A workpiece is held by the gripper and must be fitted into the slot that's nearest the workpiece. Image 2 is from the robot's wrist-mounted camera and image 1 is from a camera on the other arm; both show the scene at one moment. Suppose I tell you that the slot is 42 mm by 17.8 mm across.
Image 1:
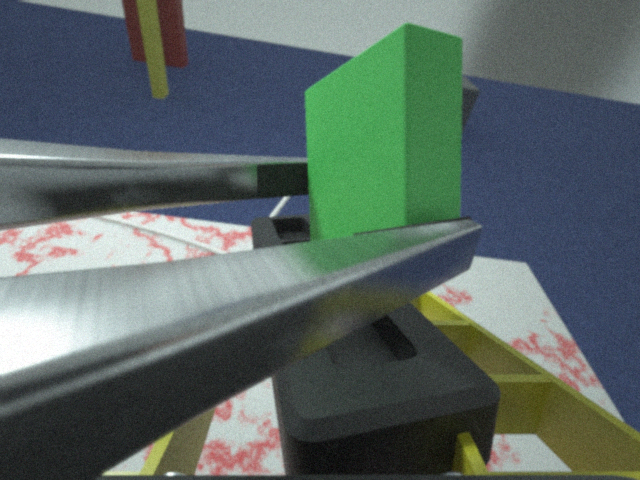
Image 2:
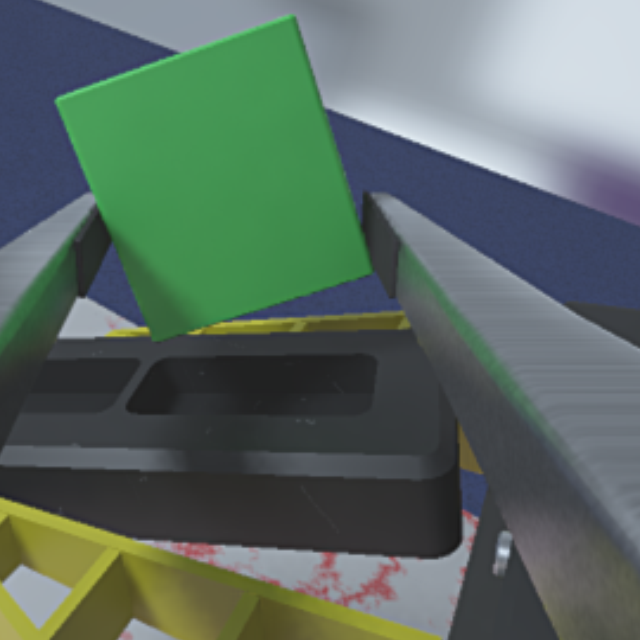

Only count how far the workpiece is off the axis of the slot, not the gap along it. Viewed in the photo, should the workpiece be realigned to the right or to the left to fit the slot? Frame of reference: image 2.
Left
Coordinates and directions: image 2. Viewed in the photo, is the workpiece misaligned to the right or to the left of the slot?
Right
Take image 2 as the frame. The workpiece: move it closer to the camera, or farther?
Closer
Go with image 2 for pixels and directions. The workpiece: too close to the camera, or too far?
Too far
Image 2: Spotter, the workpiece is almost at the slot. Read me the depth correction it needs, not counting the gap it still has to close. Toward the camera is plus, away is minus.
+4 mm
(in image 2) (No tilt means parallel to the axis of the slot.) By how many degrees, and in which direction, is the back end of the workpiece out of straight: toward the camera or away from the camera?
4°, away from the camera
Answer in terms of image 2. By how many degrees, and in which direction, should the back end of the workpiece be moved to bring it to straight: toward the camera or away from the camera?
4°, toward the camera
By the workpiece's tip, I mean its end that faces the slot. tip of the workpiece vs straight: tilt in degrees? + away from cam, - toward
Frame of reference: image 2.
-4°
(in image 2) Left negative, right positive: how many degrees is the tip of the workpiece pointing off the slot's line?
9°
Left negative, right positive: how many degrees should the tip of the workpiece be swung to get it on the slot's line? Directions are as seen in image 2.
-9°
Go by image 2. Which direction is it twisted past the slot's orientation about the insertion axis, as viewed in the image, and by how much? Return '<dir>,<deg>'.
counterclockwise,15
